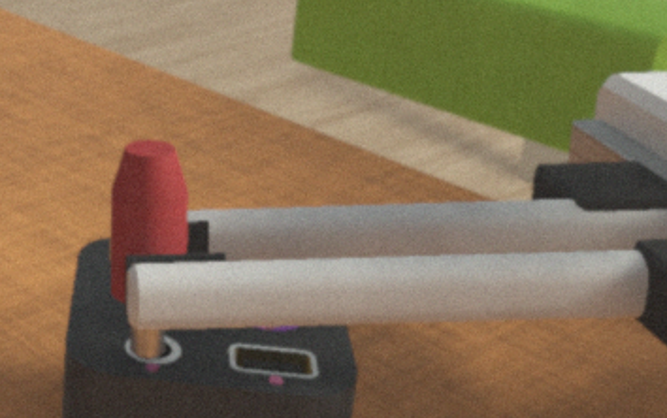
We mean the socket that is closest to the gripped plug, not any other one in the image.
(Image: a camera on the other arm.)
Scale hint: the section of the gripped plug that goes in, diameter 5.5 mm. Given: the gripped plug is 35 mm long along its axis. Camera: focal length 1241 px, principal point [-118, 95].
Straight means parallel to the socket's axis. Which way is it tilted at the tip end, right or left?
right

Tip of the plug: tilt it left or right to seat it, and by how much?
Left by 2.9°

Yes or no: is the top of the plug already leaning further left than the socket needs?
yes

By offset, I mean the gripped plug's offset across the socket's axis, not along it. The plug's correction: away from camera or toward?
Away from the camera.

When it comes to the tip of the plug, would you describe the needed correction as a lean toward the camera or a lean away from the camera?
Away

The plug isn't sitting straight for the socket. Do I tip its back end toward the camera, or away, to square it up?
Toward

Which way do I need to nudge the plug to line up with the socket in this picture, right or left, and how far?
Right, 0.9 mm

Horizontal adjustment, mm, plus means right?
0.9 mm

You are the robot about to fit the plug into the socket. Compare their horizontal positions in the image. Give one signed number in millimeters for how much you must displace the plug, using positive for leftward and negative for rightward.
-0.9 mm
